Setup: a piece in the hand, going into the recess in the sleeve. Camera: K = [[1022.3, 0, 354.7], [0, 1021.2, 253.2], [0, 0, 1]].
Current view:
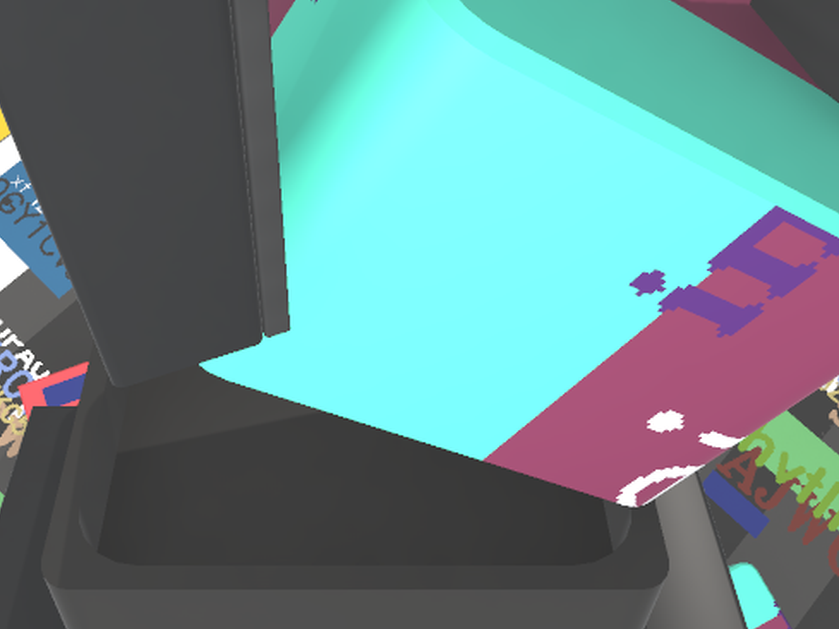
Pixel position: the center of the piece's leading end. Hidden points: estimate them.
(419, 306)
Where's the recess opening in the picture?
(355, 407)
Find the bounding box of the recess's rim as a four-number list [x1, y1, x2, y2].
[65, 283, 644, 565]
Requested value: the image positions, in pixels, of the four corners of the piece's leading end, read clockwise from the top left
(196, 104), (580, 270), (646, 510), (171, 360)
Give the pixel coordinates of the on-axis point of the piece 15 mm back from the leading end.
(561, 159)
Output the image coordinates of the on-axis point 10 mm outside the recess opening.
(355, 318)
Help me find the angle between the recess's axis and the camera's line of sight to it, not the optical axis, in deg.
37
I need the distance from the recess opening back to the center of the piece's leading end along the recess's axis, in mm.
10.9
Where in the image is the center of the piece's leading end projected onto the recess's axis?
(355, 309)
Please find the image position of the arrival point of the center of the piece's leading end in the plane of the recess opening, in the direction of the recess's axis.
(413, 403)
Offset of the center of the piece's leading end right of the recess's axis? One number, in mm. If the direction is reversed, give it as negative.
4.4
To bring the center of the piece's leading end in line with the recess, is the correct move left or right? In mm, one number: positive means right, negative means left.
-4.4
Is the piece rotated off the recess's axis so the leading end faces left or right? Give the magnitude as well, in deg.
32 degrees left
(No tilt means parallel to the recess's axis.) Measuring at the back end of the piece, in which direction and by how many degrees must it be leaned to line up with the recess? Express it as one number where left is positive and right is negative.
+32°
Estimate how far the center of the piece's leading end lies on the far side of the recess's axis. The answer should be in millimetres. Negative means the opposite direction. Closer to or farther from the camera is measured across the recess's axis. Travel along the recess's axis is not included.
0.6
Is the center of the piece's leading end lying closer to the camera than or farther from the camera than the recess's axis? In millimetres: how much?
0.6 mm farther
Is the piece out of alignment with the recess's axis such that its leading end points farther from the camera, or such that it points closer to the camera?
Closer
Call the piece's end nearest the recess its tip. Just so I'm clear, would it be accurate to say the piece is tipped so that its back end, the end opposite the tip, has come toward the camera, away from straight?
No
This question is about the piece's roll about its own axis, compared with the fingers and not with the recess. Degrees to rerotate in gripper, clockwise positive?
-24°
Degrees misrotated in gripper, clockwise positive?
+24°
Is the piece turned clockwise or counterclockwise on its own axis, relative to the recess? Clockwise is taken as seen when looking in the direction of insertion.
Counterclockwise
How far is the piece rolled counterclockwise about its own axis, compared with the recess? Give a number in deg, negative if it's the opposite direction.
3
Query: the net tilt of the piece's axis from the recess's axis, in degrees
32
